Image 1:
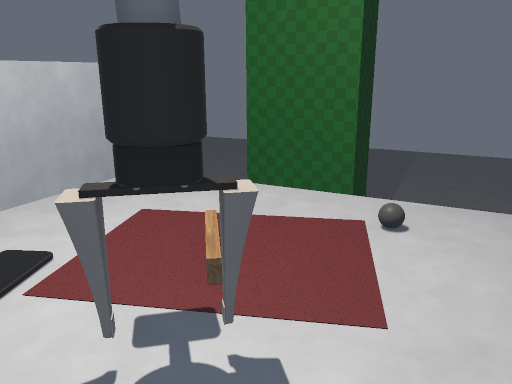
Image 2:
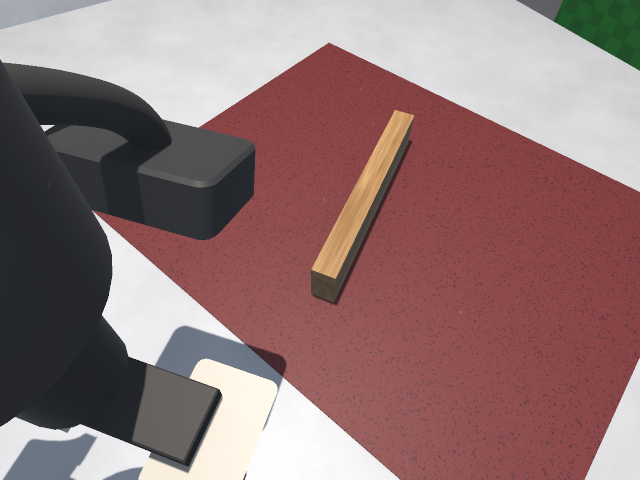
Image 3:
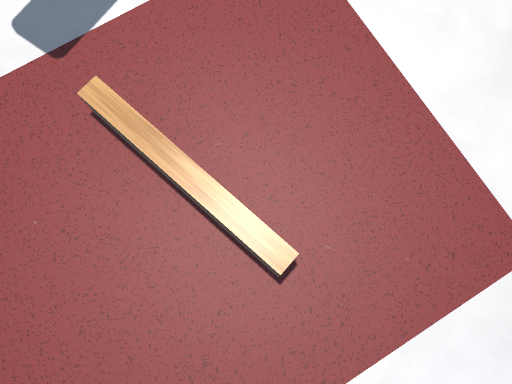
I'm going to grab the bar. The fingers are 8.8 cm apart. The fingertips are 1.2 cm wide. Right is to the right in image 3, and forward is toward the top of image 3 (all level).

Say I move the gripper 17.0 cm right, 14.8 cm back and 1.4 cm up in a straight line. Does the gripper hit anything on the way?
No.
